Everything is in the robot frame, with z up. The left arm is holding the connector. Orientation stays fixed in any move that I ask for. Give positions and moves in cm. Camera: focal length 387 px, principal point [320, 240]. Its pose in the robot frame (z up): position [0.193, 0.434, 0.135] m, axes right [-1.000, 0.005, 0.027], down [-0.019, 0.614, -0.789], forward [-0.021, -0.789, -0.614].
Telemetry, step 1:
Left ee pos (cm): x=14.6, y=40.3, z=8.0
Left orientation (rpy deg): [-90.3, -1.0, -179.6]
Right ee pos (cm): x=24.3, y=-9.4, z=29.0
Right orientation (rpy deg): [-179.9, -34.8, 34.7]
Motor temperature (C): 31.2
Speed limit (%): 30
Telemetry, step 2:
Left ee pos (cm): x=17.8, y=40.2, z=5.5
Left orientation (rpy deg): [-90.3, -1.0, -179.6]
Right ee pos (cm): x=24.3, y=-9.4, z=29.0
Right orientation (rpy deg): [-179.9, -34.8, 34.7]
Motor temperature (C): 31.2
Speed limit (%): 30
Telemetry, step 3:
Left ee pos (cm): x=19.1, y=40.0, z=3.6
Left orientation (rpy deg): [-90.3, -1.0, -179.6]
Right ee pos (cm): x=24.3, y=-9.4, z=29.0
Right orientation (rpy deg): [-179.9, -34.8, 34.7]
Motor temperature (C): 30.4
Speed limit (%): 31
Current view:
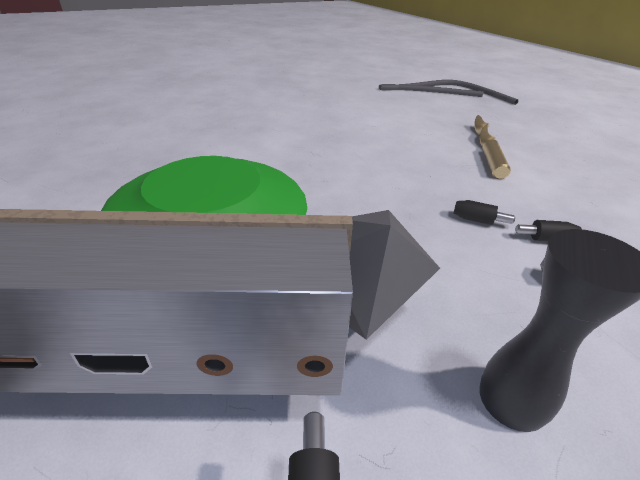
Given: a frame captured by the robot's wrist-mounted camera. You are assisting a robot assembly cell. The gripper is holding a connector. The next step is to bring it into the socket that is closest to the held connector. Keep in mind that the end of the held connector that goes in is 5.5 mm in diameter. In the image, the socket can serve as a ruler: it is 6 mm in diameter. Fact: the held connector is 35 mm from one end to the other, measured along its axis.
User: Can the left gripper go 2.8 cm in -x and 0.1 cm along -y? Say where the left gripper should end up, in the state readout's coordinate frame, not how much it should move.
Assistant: x=16.3, y=39.9, z=3.6
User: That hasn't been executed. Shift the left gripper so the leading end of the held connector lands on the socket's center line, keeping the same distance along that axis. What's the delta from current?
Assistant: x=0.0, y=0.0, z=0.0
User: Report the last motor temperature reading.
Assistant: 30.4 C
